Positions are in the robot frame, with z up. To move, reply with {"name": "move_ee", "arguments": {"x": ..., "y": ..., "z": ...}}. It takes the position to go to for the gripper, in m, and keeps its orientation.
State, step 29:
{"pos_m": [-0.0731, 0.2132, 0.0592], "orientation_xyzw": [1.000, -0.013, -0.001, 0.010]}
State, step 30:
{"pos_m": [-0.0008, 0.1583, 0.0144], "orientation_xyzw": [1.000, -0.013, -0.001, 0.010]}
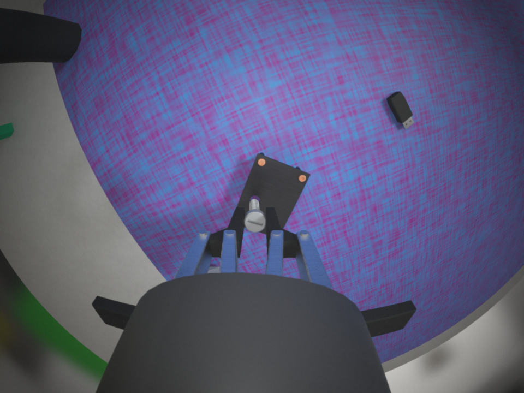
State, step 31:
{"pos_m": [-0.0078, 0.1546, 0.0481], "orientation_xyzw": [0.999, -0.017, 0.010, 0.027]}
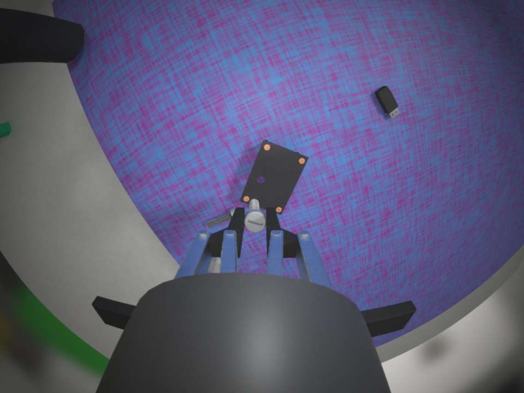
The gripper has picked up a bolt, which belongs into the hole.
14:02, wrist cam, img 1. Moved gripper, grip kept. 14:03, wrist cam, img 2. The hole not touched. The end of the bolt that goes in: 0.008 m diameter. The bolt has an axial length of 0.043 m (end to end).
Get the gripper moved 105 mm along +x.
{"name": "move_ee", "arguments": {"x": 0.0972, "y": 0.1546, "z": 0.0481}}

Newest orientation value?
[0.999, -0.017, 0.010, 0.027]

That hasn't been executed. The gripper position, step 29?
[-0.0731, 0.2132, 0.0592]

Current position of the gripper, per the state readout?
[-0.0078, 0.1546, 0.0481]
